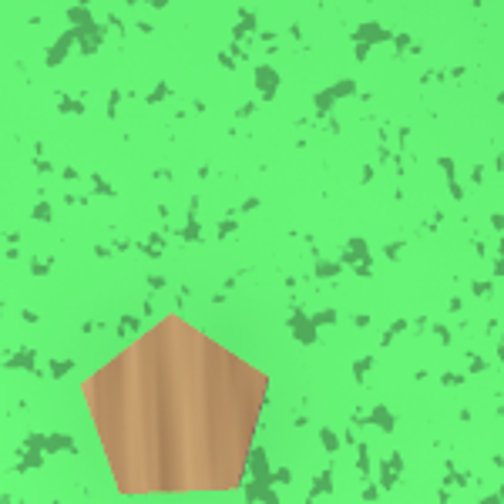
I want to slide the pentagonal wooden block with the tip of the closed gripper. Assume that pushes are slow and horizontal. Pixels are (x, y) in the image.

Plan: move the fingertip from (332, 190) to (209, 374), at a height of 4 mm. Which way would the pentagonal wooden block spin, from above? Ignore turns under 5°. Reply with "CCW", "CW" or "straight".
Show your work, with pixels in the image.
In the image, it goes mostly down.
The center of mass is at (178, 413).
The push's line passes through the center of mass.
Pushing down, through the center of mass, slides it with almost no turn.
Answer: straight
